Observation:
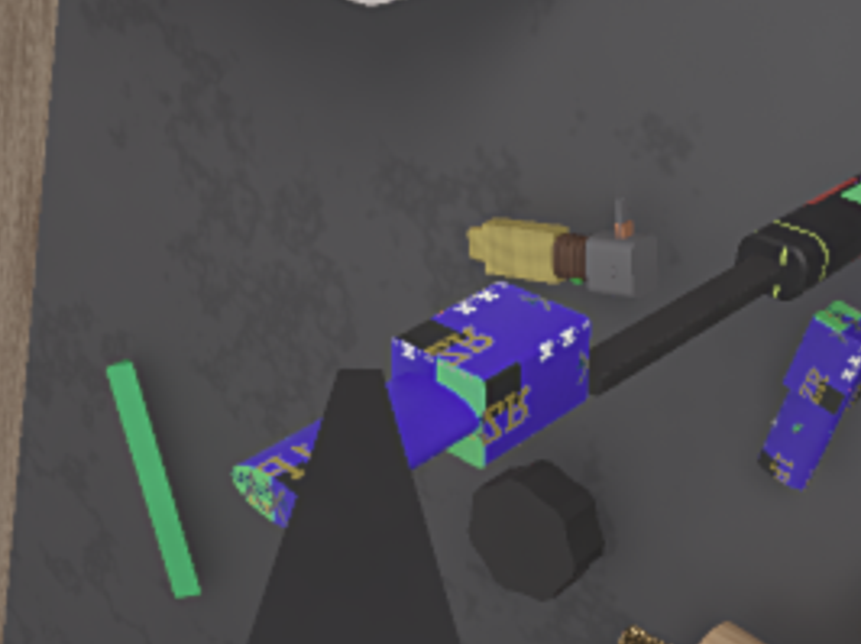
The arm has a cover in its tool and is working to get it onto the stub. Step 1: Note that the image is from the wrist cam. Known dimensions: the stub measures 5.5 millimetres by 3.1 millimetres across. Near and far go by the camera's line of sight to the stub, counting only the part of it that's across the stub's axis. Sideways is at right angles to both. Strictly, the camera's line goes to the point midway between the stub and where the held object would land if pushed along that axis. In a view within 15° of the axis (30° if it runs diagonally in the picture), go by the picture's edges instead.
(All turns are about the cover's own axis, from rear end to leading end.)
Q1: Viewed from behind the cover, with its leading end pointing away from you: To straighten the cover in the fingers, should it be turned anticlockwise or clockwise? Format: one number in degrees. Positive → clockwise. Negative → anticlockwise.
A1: 3
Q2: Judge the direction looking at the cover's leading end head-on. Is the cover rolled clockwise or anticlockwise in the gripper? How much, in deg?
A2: clockwise, 3°
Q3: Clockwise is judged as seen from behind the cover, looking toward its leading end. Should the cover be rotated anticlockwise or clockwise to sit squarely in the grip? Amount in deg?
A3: clockwise, 3°
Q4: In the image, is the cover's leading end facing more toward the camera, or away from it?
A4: away
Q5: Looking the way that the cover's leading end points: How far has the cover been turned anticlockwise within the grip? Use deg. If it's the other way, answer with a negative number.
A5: 3
